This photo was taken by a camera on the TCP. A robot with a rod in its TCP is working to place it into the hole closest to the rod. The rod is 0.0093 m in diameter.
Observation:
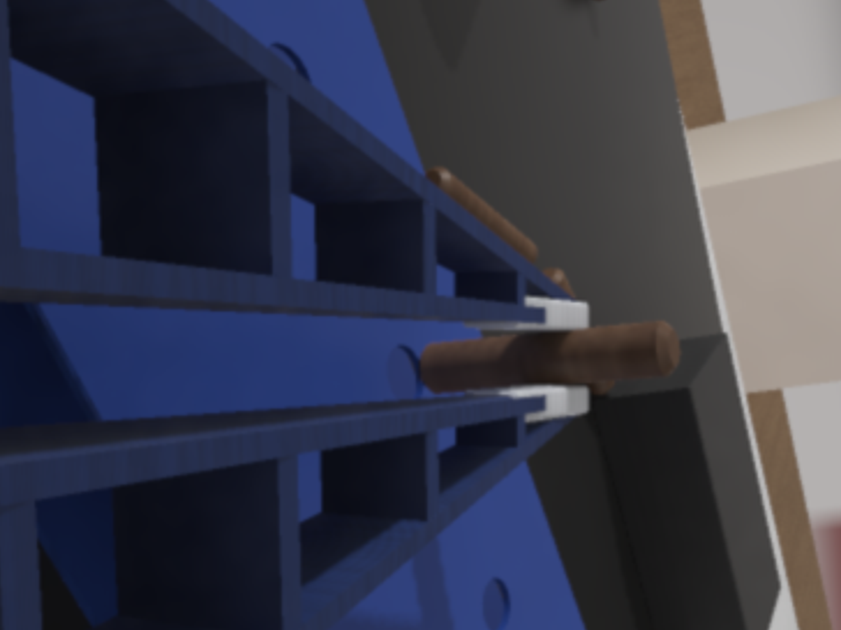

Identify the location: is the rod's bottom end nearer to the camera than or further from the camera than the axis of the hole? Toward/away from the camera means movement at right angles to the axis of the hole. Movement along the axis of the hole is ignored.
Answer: Nearer

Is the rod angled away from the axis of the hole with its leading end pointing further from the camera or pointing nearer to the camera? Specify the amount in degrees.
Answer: 0°

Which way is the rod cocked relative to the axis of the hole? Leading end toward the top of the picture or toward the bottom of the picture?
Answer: Up
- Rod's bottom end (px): [427, 369]
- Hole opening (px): [405, 375]
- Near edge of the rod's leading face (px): [418, 370]
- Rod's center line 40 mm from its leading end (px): [633, 351]
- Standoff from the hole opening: 6.7 mm
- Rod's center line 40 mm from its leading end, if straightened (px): [631, 337]
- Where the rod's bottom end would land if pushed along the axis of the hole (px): [395, 374]
